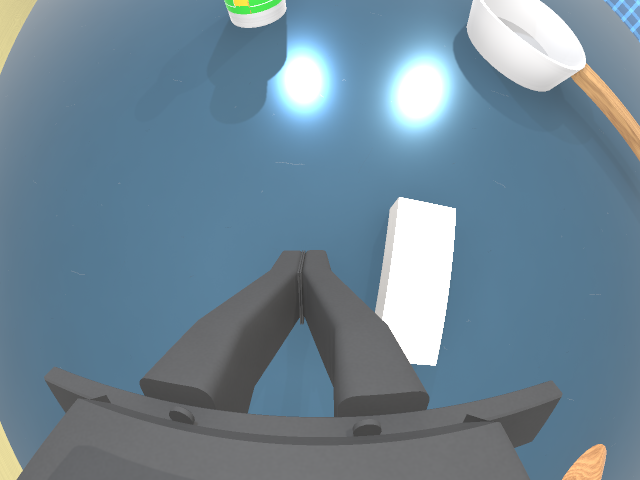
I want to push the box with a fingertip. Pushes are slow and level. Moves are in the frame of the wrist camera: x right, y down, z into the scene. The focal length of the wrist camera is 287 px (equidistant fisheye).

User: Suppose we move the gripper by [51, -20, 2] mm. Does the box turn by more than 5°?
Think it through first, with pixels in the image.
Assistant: The push goes from [304, 273] to [406, 232].
In the image, it goes mostly right.
The center of mass is at [413, 282].
The push's line passes above the center of mass.
Pushing right, above the center of mass, turns it clockwise.
Answer: Yes.

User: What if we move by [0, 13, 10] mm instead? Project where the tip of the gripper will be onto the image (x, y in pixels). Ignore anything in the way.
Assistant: [305, 297]

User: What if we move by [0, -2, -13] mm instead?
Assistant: [303, 273]

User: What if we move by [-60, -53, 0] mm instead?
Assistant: [190, 169]

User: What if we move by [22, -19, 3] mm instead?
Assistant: [350, 234]
